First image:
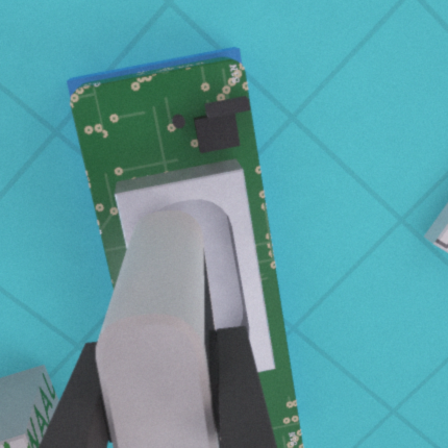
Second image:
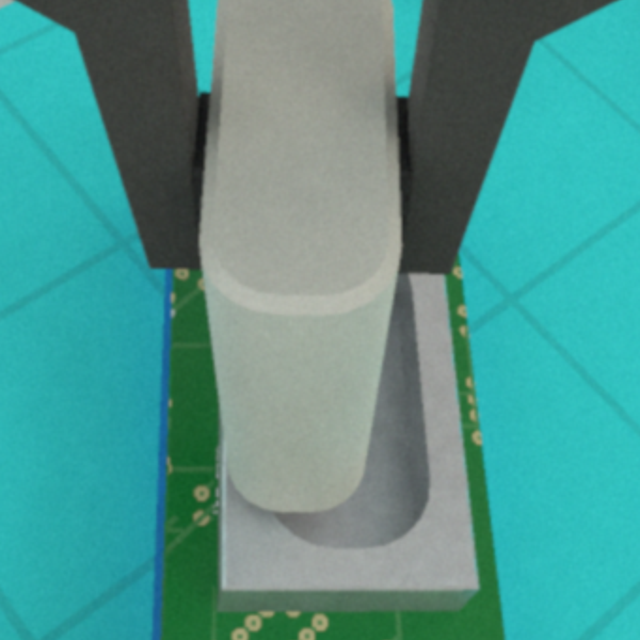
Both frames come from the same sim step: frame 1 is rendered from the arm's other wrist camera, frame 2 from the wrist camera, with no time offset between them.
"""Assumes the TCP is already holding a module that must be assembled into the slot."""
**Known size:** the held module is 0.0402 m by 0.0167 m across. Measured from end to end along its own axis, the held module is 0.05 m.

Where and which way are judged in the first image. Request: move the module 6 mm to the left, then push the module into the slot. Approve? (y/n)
No. That move goes the wrong way. Swing the module's back end 6 degrees to the right, pivoting on its leading end. Roll it 3 degrees anticlockwise, as seen from its back end. Move the module 6 mm to the right. Then guide it straight in.
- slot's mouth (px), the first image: [199, 286]
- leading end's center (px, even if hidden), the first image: [175, 288]
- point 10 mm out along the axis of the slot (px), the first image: [203, 305]
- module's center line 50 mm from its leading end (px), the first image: [161, 430]
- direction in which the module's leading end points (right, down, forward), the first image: [0.02, -0.25, 0.97]
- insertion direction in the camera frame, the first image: [-0.08, -0.24, 0.97]
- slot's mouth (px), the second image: [341, 378]
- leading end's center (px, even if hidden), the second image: [298, 362]
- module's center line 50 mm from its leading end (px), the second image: [303, 111]
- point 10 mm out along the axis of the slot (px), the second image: [353, 343]
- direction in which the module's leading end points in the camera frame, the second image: [-0.01, 0.51, 0.86]
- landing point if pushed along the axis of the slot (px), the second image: [296, 367]
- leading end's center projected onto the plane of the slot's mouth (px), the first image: [175, 285]
